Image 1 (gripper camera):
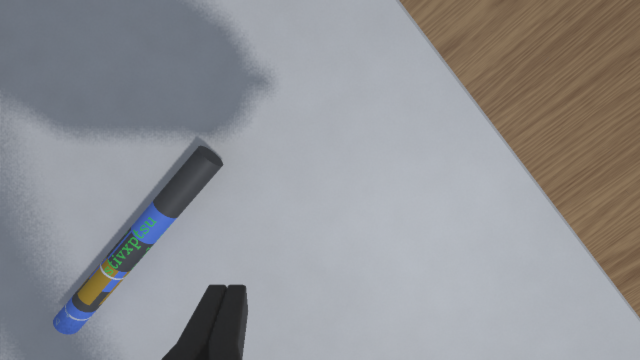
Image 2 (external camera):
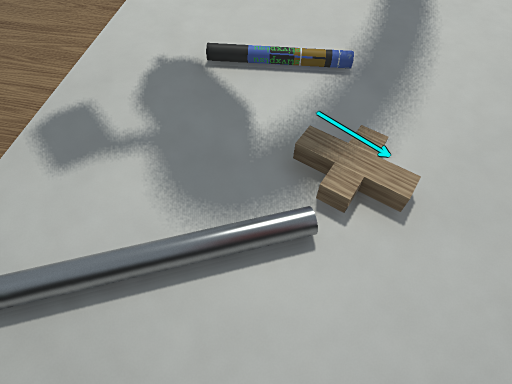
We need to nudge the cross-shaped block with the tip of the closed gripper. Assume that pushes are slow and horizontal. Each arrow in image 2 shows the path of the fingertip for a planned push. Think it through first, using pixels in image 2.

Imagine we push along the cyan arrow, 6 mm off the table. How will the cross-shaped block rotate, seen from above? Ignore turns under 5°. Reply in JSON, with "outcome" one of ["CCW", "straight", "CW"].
Center of mass: [353, 166]
Path: [318, 113] to [388, 155]
Looking along the push, its line passes 30 mm left of the center of mass.
Pushing on the left turns it clockwise.
Answer: {"outcome": "CW"}
